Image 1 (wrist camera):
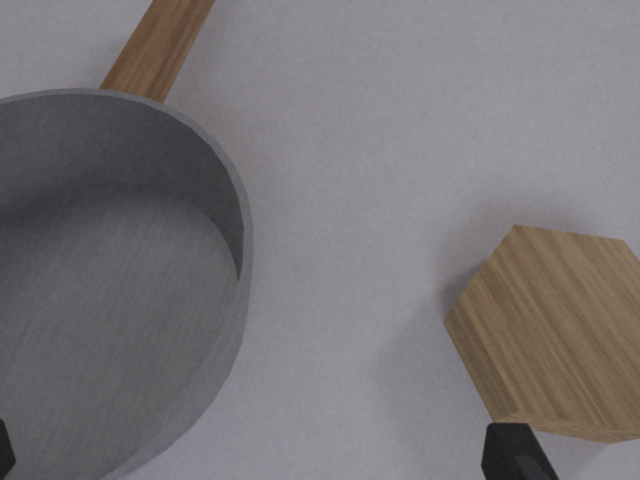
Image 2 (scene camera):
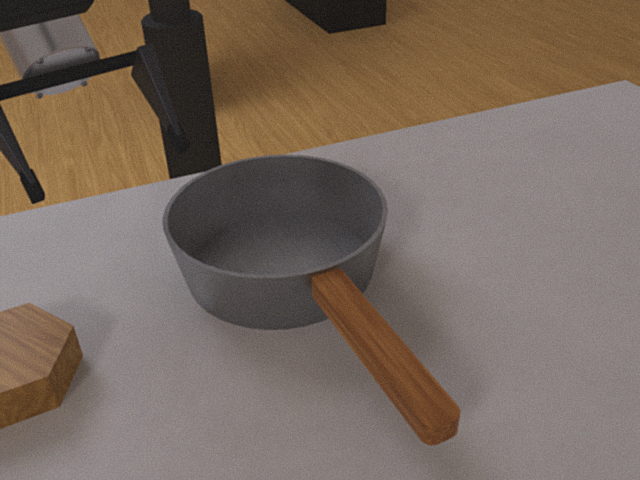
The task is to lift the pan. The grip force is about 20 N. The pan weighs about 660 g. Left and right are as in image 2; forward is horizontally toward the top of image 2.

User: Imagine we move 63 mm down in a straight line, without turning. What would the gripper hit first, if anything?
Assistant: The pan
